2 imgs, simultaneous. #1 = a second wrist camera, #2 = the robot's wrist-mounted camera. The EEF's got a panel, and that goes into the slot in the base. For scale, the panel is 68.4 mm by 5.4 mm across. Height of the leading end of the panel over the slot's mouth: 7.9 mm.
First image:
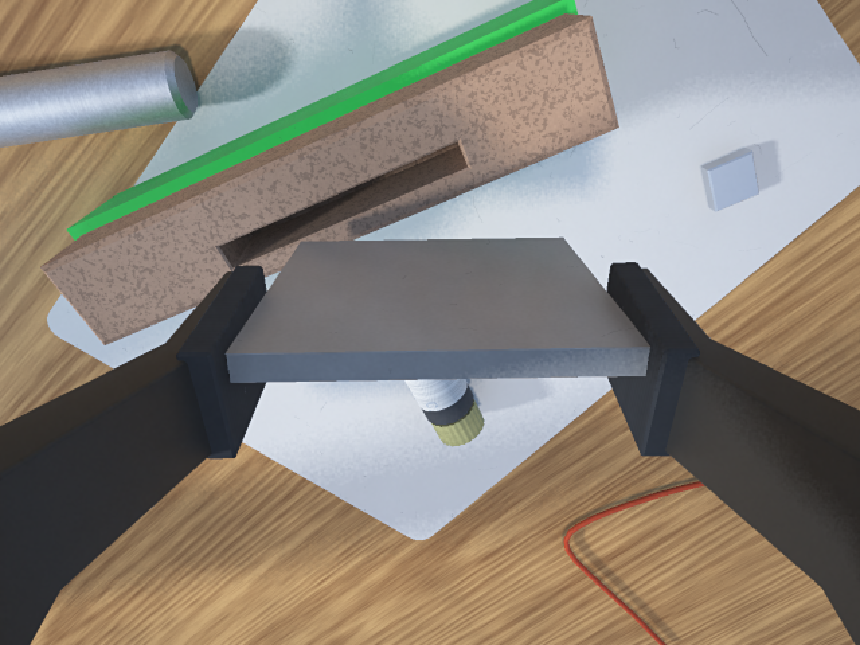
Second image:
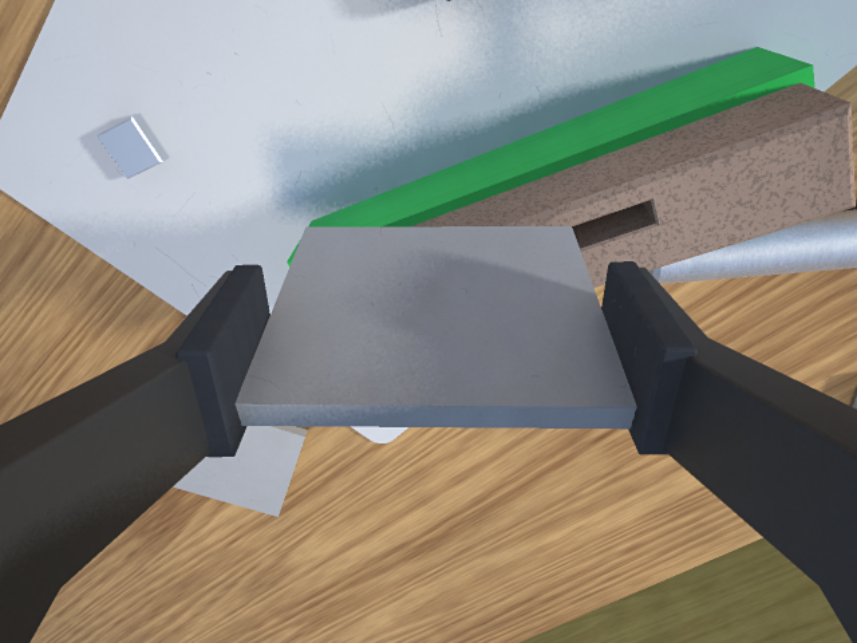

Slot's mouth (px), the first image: [340, 208]
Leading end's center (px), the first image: [432, 249]
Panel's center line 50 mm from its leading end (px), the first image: [436, 328]
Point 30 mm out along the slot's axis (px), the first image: [329, 250]
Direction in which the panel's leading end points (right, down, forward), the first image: [-0.01, -0.41, 0.91]
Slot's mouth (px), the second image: [525, 255]
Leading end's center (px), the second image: [438, 235]
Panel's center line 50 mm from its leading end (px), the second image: [435, 362]
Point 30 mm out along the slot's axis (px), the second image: [534, 312]
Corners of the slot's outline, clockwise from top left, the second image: [405, 284], [651, 200], [656, 224], [414, 304]
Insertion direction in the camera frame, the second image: [0.07, -0.53, 0.84]
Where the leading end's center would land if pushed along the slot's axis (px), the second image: [439, 223]
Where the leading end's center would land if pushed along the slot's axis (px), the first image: [430, 238]
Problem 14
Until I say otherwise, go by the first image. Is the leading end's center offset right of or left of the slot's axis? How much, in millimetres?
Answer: Right, 24.5 mm
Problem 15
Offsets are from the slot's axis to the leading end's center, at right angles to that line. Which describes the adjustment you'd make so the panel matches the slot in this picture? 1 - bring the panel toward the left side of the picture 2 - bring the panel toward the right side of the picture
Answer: 1
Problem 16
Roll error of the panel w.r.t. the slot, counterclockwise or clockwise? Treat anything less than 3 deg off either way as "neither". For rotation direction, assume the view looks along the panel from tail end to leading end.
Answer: Clockwise
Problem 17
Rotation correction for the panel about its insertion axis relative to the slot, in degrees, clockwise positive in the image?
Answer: -22.2
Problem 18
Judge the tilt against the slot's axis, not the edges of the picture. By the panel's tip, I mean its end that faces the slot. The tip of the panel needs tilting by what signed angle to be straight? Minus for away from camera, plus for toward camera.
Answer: +4.7°
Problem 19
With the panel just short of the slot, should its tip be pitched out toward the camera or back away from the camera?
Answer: Out toward the camera
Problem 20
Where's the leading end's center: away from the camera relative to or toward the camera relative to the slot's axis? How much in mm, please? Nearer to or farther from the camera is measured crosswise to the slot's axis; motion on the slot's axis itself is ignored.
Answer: Away, 7.3 mm
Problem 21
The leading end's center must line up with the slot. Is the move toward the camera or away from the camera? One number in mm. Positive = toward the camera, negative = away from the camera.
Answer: 7.3
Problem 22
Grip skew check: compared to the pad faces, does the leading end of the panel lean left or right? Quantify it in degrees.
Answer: Left, 1.1 deg
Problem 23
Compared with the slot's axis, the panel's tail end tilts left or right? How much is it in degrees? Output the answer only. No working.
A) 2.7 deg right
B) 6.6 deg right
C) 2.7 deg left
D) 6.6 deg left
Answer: C
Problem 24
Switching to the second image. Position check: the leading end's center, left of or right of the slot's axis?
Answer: Left
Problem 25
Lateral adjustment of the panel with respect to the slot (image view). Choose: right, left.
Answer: Right
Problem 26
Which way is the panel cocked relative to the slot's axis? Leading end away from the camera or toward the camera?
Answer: Toward
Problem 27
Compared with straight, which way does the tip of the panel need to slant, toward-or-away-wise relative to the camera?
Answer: Away from the camera
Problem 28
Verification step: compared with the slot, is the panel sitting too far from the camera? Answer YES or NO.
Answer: NO
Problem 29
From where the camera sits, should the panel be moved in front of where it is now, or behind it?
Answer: behind
